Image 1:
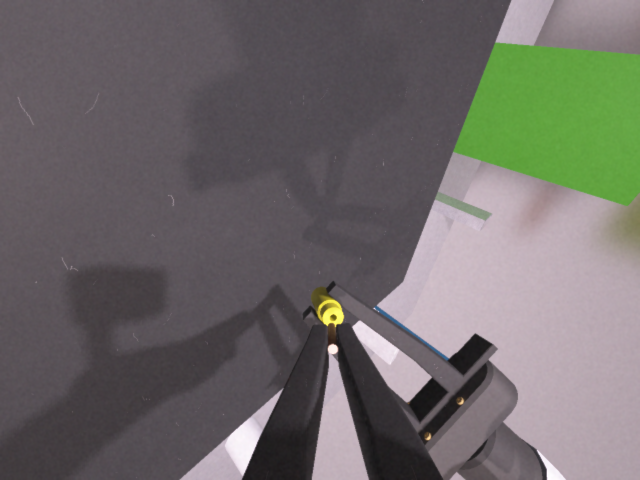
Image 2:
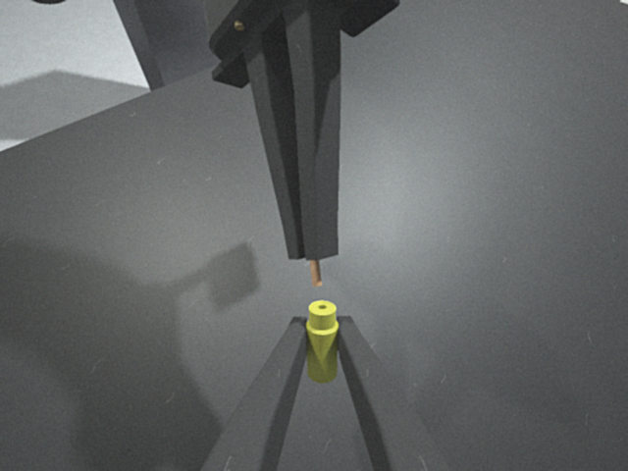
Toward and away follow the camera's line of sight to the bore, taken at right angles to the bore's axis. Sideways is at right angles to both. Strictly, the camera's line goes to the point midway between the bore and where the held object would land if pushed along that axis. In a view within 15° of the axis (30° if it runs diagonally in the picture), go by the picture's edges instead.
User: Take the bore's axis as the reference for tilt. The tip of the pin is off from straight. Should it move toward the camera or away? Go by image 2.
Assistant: away
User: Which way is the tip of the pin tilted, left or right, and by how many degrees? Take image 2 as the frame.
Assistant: Right, 6 degrees
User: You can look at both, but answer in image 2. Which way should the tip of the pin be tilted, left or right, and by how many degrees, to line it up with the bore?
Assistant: Left, 6 degrees
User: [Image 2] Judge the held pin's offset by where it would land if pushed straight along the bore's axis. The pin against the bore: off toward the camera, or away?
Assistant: away
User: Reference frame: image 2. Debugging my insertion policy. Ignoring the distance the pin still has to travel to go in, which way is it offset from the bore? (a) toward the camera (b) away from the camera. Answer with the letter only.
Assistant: b
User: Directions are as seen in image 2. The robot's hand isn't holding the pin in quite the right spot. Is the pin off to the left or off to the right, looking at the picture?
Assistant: It's off to the left.
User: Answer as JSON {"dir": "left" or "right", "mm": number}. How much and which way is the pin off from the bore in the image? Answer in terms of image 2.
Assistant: {"dir": "left", "mm": 3}
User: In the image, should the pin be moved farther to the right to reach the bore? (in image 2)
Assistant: Yes
